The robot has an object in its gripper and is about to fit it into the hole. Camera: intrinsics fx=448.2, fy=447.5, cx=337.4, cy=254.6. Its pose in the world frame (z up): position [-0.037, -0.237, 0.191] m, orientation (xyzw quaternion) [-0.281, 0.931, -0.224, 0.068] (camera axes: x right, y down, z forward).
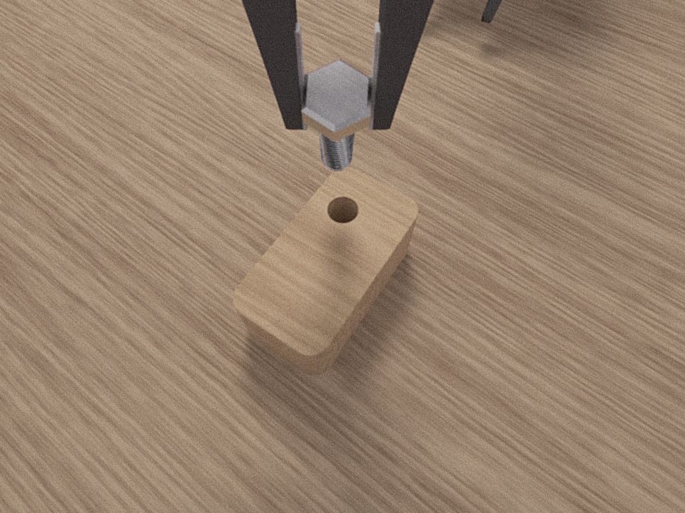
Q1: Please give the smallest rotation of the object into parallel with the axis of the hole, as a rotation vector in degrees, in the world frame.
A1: [16, 11, 0]
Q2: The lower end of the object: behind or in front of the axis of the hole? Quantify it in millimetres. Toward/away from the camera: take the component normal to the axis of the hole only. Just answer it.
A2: Behind, 8 mm
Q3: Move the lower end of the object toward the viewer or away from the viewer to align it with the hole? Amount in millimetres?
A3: Toward, 8 mm
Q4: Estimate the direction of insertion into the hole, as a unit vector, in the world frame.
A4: [0.00, 0.00, -1.00]
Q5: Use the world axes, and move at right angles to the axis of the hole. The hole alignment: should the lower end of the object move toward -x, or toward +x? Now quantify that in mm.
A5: -x, 6 mm
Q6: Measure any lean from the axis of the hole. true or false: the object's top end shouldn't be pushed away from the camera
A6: false
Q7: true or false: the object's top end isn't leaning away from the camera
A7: true
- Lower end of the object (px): [336, 156]
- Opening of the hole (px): [342, 209]
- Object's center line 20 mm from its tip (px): [336, 135]
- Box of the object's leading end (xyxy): [321, 142, 351, 171]
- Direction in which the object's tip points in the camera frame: [-0.01, 0.14, 0.99]
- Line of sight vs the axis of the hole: 33 degrees
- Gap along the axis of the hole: 25 mm
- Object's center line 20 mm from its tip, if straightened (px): [336, 118]
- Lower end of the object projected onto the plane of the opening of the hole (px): [336, 194]
